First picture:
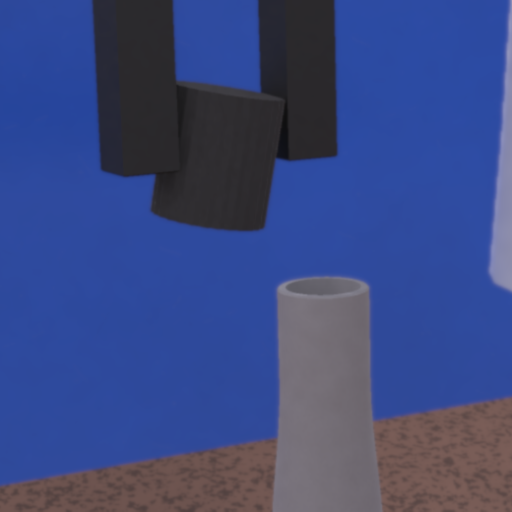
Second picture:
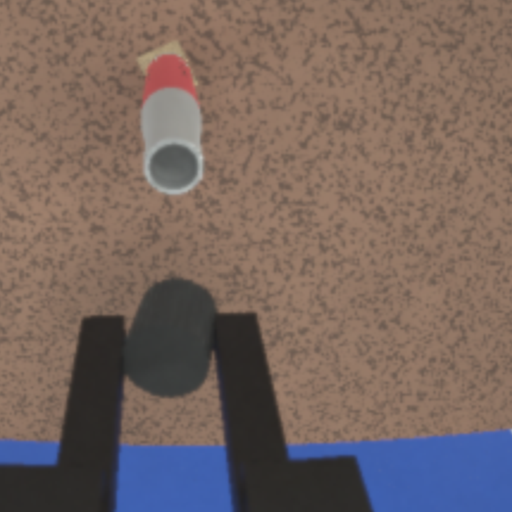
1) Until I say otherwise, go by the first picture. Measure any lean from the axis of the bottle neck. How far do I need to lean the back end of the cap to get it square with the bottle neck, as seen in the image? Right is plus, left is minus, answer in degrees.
-10.4°
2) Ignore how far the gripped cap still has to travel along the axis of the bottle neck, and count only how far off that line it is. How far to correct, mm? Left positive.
-19 mm
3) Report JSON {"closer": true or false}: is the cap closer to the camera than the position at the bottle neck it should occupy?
{"closer": false}
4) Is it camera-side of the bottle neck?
No.
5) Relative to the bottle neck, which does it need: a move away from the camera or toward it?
toward
